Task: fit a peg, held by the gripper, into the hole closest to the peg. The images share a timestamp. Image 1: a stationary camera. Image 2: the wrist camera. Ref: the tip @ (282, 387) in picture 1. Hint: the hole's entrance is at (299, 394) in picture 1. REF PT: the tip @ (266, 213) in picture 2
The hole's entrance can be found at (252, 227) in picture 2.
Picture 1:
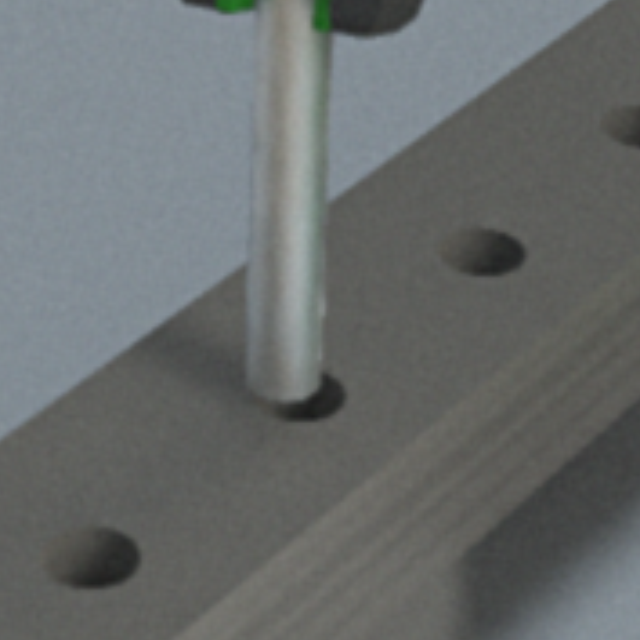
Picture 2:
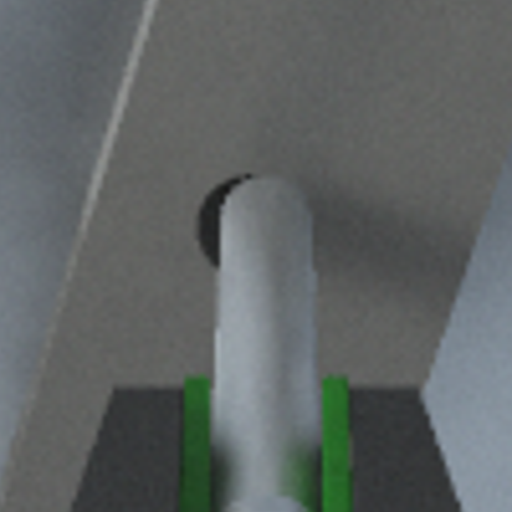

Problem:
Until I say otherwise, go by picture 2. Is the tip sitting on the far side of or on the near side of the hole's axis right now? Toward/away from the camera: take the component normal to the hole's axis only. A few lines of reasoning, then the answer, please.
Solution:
Picture 2: tip at (266, 213), hole at (252, 227)
Picture 1: tip at (282, 387), hole at (299, 394)
Let g be the gap along the axis, d the offset away from picture 2's camera, and s the offset to the right in picture 2
s ≈ 0.7 mm
In picture 2 it looks -0.9 mm out along the axis: 0.39 g + 0.92 d - 0.01 s = -0.9
In picture 1 it looks 0.4 mm out along the axis: 0.82 g + 0.55 d + 0.19 s = 0.4
Solving: g = 1.4 mm, d = -1.5 mm
=> Near side
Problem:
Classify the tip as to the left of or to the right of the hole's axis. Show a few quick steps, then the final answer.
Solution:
Tip at (266, 213), hole at (252, 227)
Gap along the axis ≈ 1.3 mm
Pushed straight in, it lands at (266, 204)
Its miss has a component of 13.1 px right
Scale that way ≈ 17.66 px/mm
Offset = 13.1 / 17.66 = 0.7 mm
=> Right
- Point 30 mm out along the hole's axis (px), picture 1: (318, 1)
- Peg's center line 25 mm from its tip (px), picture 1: (293, 60)
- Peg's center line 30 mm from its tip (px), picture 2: (266, 469)
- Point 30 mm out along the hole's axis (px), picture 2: (242, 484)
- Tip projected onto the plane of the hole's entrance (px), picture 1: (281, 403)
